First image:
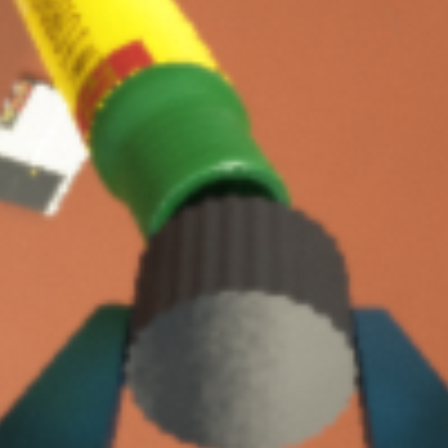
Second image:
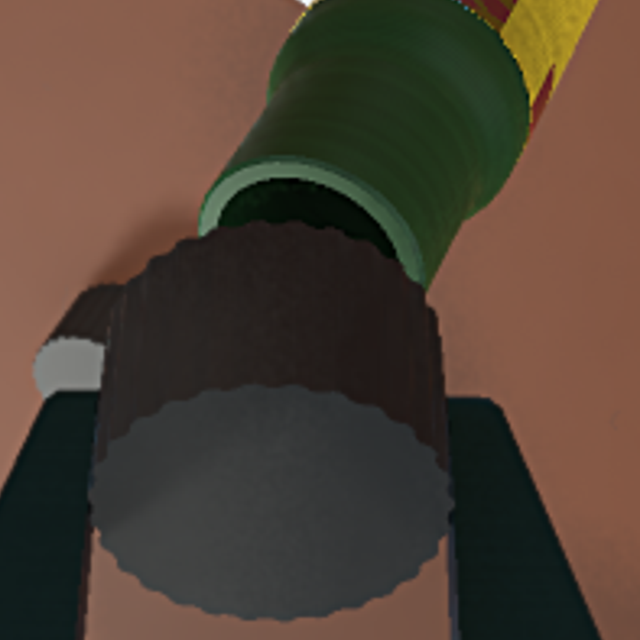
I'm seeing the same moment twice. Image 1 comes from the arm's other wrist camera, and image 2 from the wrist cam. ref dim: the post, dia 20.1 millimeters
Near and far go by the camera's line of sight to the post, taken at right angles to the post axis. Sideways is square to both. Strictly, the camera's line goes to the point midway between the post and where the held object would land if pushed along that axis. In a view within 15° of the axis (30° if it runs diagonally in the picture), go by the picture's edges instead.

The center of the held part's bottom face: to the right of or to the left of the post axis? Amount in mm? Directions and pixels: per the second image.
1.3 mm right
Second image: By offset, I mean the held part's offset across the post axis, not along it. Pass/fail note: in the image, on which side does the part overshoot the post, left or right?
Right
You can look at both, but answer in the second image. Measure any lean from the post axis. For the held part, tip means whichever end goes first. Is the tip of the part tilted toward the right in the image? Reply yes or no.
no
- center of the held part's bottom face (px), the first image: (242, 281)
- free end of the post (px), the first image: (222, 228)
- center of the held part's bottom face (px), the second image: (272, 350)
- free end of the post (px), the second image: (307, 260)
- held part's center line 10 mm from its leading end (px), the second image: (270, 443)
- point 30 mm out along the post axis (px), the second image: (158, 510)
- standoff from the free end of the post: 11.1 mm
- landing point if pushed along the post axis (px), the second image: (322, 266)
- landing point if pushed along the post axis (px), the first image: (212, 229)
